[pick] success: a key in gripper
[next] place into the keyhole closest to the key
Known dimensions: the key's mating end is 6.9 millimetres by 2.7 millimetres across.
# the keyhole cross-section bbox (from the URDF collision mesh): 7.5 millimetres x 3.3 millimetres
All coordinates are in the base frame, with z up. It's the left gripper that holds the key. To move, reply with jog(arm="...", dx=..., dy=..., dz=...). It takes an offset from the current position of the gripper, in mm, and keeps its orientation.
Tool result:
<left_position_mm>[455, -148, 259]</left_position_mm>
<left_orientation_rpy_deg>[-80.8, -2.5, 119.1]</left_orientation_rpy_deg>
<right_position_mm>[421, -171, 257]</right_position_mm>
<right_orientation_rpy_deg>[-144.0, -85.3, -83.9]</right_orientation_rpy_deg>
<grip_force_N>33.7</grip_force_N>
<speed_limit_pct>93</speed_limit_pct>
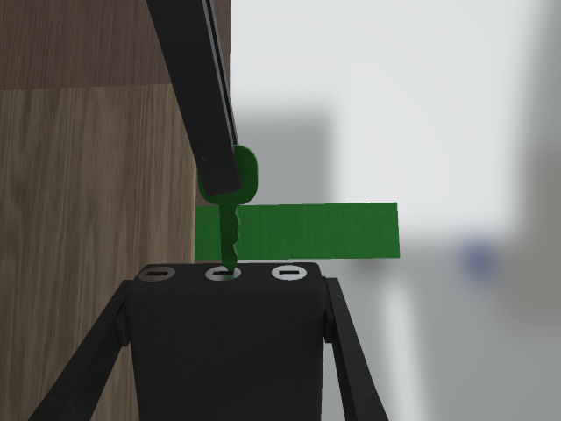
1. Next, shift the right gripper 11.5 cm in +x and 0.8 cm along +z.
jog(arm="right", dx=115, dy=0, dz=8)
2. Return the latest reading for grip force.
33.7 N
